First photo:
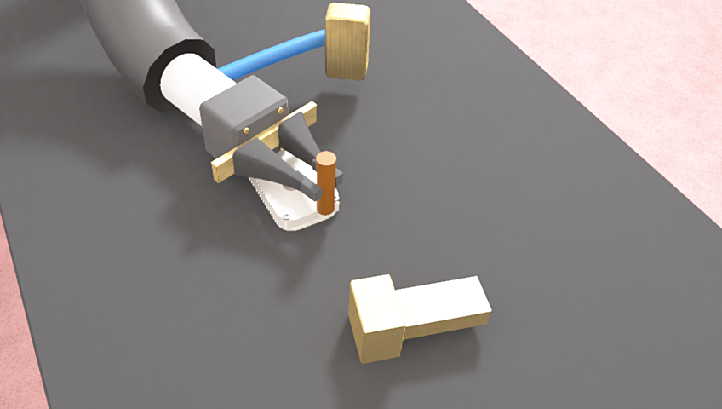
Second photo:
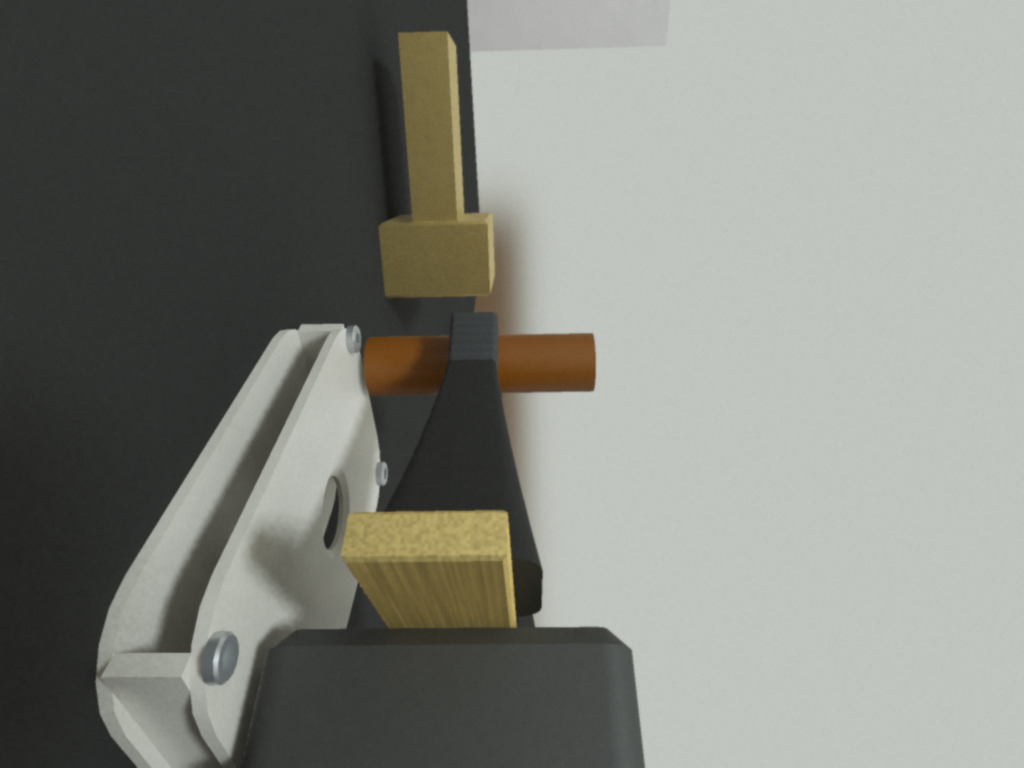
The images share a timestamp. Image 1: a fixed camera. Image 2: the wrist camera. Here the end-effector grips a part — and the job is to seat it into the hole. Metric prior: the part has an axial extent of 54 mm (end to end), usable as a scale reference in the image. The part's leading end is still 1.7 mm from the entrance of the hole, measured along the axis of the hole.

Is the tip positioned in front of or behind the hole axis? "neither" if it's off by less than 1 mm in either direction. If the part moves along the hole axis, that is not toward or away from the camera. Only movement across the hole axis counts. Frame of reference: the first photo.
in front
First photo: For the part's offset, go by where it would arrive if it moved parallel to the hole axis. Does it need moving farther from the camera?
Yes.
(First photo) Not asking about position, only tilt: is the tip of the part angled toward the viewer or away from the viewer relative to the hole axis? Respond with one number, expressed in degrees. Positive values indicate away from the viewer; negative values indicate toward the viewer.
0.0
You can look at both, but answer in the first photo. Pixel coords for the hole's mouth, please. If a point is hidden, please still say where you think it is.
(291, 183)
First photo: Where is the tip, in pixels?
(325, 208)
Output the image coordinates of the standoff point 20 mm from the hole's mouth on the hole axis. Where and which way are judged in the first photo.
(290, 165)
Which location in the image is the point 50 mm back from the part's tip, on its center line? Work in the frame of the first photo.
(326, 162)
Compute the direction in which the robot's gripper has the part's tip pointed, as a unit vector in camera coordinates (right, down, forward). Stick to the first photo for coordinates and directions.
[-0.05, 0.66, 0.75]
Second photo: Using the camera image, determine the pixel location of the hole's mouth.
(336, 512)
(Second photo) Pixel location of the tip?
(371, 366)
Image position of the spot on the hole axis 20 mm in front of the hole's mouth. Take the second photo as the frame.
(434, 511)
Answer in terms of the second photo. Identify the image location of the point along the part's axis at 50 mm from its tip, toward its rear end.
(577, 362)
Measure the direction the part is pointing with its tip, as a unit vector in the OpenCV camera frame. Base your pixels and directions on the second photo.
[-1.00, 0.02, 0.02]
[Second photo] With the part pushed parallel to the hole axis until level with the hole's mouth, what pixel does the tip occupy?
(364, 366)
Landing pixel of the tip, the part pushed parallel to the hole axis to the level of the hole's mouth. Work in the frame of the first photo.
(325, 209)
